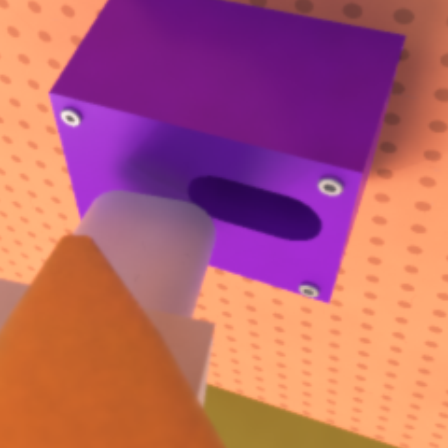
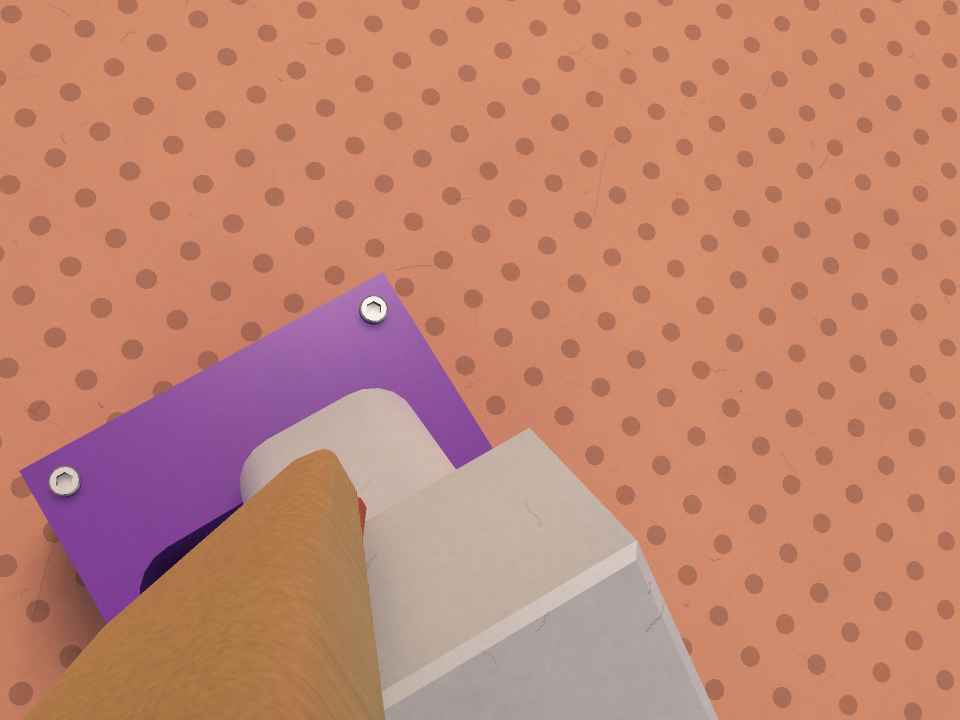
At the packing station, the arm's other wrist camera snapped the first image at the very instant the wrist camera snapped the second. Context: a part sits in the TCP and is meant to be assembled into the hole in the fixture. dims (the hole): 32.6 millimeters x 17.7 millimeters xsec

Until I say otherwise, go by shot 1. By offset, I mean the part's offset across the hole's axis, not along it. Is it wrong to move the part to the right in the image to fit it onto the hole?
No

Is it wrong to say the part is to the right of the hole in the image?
Yes

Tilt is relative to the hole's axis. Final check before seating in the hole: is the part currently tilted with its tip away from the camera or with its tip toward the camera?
It is tilted with its tip 31° away from the camera.

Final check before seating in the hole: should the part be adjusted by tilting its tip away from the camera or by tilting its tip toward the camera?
It should be adjusted by tilting its tip 31° toward the camera.

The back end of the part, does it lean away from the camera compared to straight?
No

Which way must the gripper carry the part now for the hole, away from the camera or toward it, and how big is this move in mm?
Toward the camera, 12.0 mm.

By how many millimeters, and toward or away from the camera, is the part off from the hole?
12.0 mm away from the camera.

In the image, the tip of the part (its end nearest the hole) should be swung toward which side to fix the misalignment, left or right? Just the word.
right

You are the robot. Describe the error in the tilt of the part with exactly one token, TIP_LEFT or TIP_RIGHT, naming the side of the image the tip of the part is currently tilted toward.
TIP_LEFT
